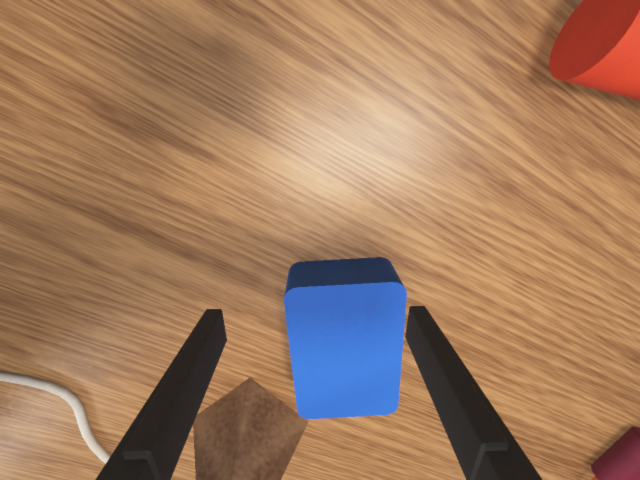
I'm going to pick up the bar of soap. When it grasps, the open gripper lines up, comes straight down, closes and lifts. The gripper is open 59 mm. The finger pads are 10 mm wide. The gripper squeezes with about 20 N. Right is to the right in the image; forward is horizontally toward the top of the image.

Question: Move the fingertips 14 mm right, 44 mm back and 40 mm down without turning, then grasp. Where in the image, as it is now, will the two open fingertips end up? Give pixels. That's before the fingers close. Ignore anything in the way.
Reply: [286, 341] and [399, 339]

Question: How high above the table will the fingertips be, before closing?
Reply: 7 mm

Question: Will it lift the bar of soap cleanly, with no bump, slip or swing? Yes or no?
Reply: Yes

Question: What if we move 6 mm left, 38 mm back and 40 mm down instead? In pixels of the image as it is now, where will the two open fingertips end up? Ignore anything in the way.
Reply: [246, 333] and [362, 331]

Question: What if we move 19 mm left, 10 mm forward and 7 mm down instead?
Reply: [169, 286] and [347, 284]
